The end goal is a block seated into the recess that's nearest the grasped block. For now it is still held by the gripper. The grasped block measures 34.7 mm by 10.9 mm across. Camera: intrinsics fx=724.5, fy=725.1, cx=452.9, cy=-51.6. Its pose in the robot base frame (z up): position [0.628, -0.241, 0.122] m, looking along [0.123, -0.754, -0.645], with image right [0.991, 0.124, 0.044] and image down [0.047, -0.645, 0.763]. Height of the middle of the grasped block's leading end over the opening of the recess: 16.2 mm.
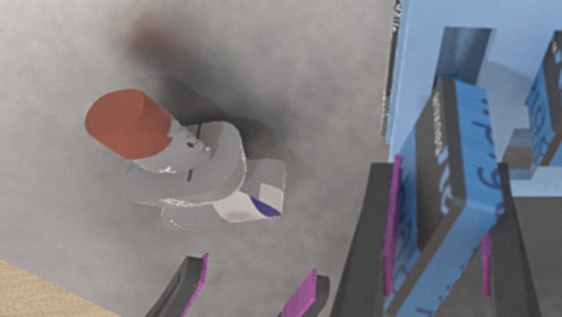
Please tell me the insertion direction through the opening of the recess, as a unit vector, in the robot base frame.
[0.00, 0.00, -1.00]
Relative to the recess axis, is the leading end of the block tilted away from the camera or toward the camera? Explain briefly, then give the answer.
If it were straight, the block would be seen about 64° from end-on
It's seen about 43° from end-on
Its back end leans 64 - 43 = 21° toward the camera, so its leading end points away from the camera
Final answer: Away
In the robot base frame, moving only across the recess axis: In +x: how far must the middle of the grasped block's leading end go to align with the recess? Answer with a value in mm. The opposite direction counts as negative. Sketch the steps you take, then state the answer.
Move right ≈ 7.5 mm, along [0.99, 0.14, 0.00]
Move away from the camera ≈ -2.1 mm, along [0.14, -0.99, 0.00]
x: 7.5 × 0.99 + -2.1 × 0.14 = 7.1 mm
Final answer: 7.1
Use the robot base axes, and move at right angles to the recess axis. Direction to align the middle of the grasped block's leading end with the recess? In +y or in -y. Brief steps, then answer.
Move right ≈ 7.5 mm, along [0.99, 0.14, 0.00]
Move away from the camera ≈ -2.1 mm, along [0.14, -0.99, 0.00]
y: 7.5 × 0.14 + -2.1 × -0.99 = 3.1 mm
Final answer: +y
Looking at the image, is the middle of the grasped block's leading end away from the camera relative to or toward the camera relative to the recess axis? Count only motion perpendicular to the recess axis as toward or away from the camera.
Away
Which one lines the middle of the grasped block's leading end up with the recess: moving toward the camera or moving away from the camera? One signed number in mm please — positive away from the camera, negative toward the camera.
-2.1
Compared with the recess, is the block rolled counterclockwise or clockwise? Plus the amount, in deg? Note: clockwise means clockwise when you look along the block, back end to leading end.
19° clockwise
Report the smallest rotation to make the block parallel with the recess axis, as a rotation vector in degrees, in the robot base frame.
[21, 1, 0]
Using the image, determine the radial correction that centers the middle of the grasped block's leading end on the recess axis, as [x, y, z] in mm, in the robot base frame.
[7.2, 3.1, 0.0]
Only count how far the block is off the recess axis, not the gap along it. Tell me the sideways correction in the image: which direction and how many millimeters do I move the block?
Right, 7.5 mm
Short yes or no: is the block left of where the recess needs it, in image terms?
Yes
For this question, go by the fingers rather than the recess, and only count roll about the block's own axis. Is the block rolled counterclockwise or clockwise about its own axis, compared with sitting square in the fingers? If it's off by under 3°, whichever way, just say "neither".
Clockwise
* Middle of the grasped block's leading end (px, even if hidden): [432, 134]
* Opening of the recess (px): [460, 68]
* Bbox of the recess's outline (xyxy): [428, 26, 497, 104]
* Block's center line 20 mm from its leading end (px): [435, 201]
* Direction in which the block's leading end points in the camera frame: [-0.06, -0.48, 0.87]
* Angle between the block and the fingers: 9°
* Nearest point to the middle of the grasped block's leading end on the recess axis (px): [464, 129]
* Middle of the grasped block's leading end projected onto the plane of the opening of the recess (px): [430, 74]
